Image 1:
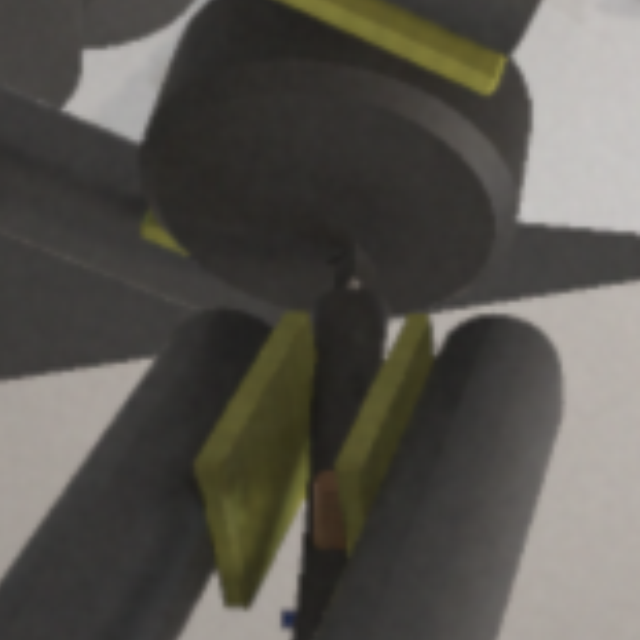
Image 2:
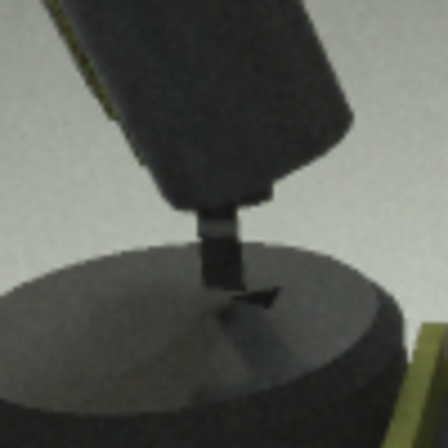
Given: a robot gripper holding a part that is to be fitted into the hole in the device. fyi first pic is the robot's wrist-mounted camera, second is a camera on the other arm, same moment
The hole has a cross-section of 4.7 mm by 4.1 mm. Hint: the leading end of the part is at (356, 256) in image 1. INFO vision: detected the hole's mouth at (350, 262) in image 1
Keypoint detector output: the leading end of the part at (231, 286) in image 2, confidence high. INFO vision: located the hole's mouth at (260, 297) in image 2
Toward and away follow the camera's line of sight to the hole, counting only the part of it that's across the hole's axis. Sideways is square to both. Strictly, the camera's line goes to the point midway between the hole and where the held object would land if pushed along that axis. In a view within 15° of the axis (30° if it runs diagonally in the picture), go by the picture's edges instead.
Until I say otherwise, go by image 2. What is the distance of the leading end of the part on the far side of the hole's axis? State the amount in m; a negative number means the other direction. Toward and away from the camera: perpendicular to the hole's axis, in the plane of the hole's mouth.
0.001
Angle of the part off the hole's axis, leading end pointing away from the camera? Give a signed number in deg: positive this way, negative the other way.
-6
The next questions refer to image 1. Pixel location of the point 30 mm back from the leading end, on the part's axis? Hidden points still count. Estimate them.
(336, 510)
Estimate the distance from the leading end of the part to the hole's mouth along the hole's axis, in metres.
0.001 m
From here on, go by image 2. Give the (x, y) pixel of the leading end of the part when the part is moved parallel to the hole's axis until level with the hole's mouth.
(232, 297)
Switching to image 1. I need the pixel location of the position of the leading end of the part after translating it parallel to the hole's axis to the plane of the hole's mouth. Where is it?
(357, 249)
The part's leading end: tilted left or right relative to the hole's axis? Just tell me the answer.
Left
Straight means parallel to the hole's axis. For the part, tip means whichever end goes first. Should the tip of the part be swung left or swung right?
It should be swung right.
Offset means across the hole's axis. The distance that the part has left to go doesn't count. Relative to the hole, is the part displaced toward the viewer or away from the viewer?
Toward the viewer
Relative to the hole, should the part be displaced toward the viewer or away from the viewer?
Away from the viewer
